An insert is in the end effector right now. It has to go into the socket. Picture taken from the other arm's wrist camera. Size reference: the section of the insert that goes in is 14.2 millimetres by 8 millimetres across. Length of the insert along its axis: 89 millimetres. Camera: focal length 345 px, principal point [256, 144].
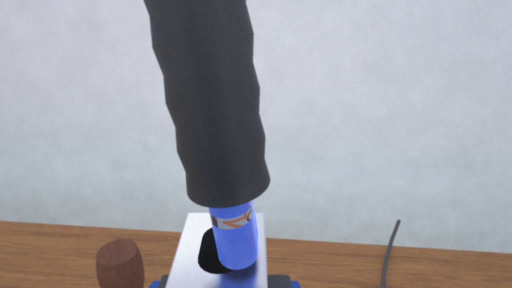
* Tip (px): [239, 245]
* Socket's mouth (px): [221, 247]
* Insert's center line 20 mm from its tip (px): [225, 163]
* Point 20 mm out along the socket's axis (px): [217, 165]
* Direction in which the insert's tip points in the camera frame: [0.12, 0.90, 0.42]
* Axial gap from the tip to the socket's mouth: 1.4 mm
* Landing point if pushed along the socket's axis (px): [239, 250]
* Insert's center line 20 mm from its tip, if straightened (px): [237, 162]

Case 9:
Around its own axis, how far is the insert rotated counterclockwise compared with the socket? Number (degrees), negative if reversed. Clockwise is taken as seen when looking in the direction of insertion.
0

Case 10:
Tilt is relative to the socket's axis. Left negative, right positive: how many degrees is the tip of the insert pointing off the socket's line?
7°

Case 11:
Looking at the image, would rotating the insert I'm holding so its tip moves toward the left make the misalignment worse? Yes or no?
No

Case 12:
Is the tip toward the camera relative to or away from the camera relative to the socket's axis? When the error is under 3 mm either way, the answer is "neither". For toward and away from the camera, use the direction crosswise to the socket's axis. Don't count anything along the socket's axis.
neither

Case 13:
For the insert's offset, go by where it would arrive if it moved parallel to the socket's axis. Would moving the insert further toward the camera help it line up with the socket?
No

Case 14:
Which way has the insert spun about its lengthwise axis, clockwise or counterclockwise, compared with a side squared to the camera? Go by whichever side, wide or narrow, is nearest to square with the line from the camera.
Clockwise
